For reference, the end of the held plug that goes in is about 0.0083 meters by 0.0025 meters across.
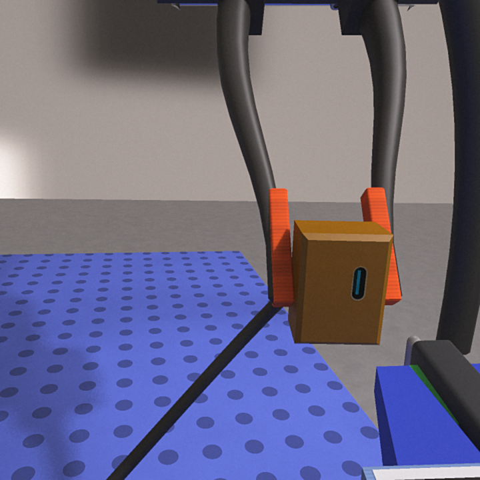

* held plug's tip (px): (410, 353)
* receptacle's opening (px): (359, 283)
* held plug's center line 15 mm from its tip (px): (447, 404)
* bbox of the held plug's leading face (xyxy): [403, 335, 418, 370]
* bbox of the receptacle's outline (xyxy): [351, 267, 366, 299]
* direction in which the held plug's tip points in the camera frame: [-0.02, -0.32, 0.95]
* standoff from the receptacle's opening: 28.9 mm
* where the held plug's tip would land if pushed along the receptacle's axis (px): (367, 295)

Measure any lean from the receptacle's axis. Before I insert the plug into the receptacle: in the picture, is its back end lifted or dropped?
Dropped

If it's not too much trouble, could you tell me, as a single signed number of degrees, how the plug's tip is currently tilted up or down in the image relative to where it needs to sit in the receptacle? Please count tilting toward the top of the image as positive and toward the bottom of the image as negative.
+3°

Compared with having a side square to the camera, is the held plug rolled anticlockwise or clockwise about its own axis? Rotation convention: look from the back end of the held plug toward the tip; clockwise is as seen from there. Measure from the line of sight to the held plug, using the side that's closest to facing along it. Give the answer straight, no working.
clockwise

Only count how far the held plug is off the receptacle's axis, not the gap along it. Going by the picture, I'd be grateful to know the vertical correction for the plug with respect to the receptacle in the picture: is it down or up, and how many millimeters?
Up, 3.5 mm

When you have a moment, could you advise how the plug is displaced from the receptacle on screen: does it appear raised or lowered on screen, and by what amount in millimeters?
Lowered, 3.5 mm

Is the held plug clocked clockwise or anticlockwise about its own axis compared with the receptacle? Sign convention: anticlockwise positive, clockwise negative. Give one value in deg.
3

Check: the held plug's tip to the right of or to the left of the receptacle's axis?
right

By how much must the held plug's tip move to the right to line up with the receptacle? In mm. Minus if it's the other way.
-2.4
